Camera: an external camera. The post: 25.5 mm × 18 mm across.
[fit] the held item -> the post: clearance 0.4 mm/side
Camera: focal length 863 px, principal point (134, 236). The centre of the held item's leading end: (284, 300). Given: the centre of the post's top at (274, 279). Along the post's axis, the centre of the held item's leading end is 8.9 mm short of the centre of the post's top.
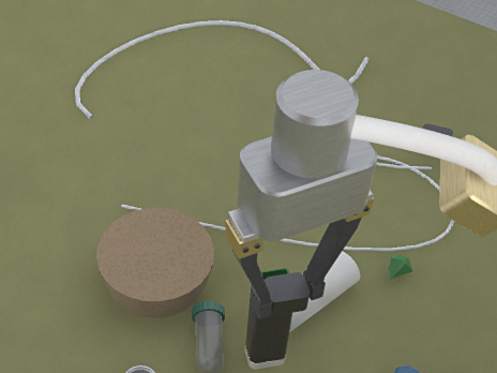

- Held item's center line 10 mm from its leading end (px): (286, 293)
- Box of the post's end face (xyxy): [255, 267, 294, 291]
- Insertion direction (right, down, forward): [0.05, 0.62, 0.78]
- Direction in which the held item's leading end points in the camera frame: [0.05, 0.62, 0.78]
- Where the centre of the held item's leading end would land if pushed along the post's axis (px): (283, 307)

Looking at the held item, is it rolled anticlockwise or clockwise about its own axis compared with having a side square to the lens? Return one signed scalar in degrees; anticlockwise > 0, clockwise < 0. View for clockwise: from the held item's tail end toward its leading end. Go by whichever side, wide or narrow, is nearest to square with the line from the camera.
22

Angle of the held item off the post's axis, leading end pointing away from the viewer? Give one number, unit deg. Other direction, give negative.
0

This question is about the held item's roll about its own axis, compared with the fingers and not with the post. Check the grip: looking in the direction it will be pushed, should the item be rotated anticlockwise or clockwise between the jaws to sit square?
It should be rotated anticlockwise between the jaws.

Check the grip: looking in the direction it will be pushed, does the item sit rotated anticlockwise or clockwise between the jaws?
It sits rotated clockwise between the jaws.

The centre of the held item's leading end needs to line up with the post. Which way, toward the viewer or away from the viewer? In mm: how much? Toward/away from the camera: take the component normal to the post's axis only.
Away, 24.6 mm

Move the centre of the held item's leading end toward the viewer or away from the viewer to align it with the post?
Away
